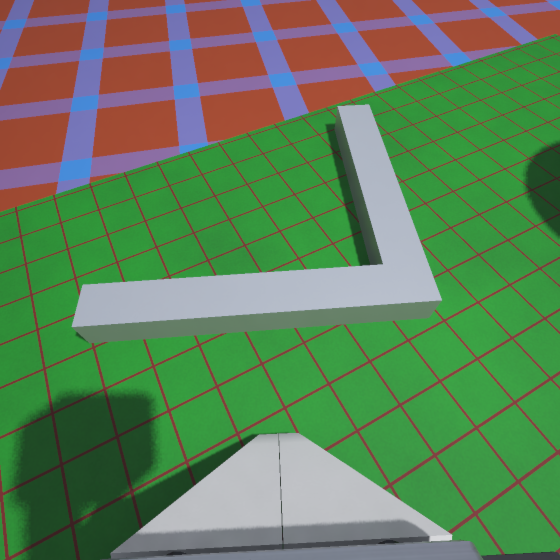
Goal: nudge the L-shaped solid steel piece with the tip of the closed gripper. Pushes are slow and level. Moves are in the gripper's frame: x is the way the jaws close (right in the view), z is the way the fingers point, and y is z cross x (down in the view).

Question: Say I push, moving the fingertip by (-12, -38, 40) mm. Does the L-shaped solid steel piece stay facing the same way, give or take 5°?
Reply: No

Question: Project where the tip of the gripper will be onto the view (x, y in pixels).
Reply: (240, 285)

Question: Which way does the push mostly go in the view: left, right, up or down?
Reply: up

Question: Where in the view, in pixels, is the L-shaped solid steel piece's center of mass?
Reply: (316, 241)

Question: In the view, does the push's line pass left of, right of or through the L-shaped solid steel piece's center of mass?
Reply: Left of it

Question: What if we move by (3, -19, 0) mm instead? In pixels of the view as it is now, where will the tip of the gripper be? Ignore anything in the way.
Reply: (286, 382)

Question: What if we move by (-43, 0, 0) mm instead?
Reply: (133, 445)
